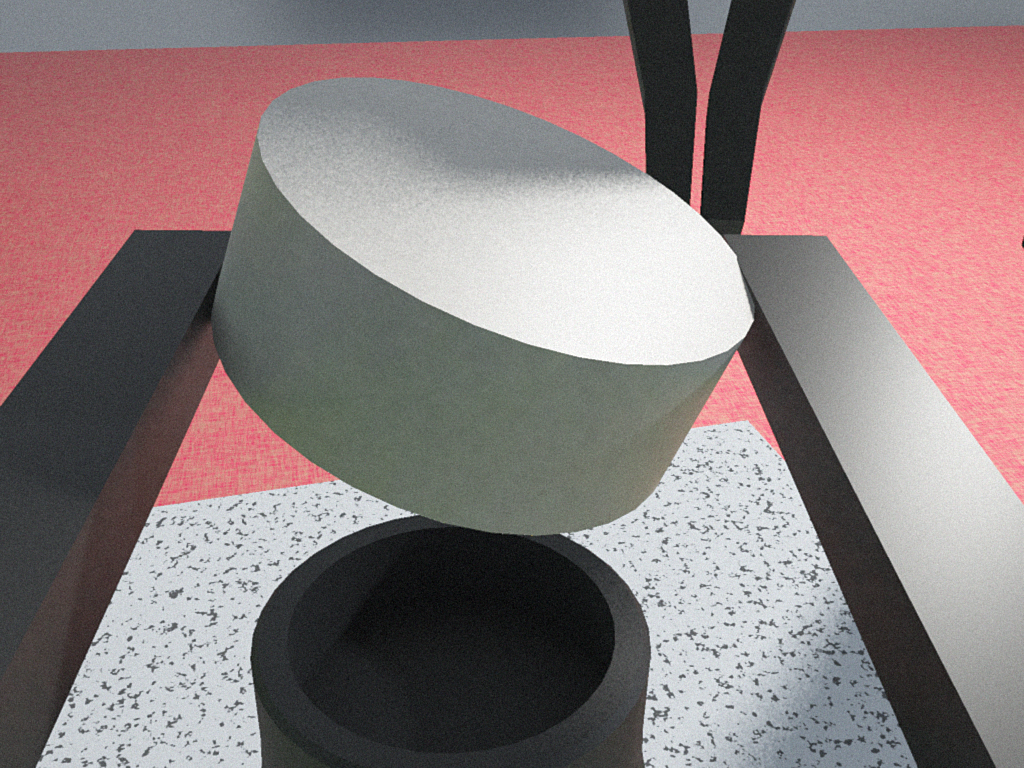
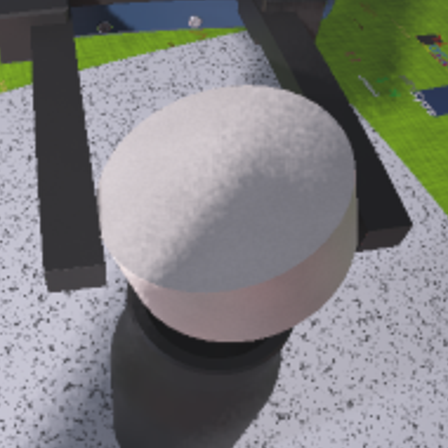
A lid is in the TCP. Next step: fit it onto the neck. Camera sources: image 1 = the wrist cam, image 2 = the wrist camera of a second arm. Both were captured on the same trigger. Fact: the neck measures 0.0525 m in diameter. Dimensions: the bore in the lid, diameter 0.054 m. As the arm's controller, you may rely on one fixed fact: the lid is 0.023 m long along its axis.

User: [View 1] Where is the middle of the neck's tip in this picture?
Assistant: (452, 625)
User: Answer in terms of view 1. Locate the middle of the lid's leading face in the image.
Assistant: (450, 364)
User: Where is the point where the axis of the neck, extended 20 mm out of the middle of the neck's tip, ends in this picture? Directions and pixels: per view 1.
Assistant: (450, 501)
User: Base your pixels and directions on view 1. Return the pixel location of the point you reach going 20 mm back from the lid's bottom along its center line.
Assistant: (509, 222)
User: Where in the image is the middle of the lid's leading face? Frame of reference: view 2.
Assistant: (239, 234)
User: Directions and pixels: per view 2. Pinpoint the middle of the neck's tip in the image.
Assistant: (214, 291)
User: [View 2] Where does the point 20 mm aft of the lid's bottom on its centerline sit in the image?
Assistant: (222, 181)
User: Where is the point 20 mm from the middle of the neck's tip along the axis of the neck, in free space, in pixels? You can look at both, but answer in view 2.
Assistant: (224, 256)
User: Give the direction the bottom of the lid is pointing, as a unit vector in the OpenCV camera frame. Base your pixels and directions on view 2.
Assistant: [0.32, 0.58, 0.75]
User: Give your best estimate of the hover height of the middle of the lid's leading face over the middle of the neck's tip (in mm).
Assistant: 36.7 mm
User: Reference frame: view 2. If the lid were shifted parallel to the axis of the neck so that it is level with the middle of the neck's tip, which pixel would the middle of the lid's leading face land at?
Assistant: (218, 305)
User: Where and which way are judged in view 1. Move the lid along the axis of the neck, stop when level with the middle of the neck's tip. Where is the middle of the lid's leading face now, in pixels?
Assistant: (453, 602)
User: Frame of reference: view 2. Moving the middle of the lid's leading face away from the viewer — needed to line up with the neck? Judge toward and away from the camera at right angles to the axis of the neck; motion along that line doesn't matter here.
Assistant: yes
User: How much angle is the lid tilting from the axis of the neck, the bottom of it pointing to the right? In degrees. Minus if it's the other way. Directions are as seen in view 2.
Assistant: 20
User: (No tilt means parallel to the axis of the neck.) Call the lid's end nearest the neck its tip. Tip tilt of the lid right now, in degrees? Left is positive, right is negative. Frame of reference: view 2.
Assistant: -20°
